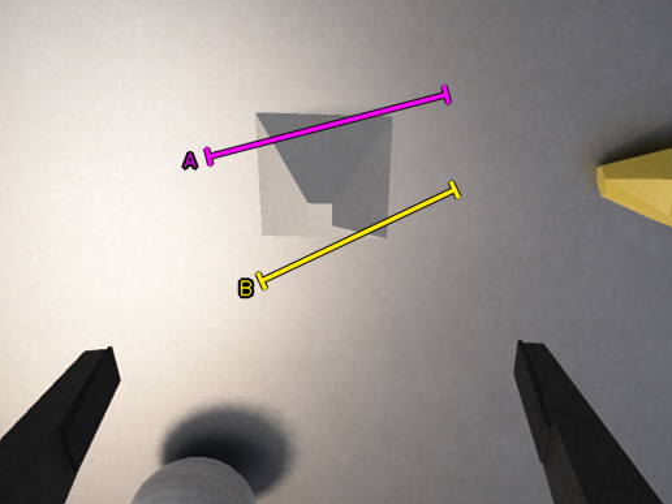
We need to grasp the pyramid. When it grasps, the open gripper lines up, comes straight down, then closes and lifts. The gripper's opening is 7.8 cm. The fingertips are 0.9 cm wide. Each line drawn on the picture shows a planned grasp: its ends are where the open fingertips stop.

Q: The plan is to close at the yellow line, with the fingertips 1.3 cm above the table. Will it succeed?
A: No
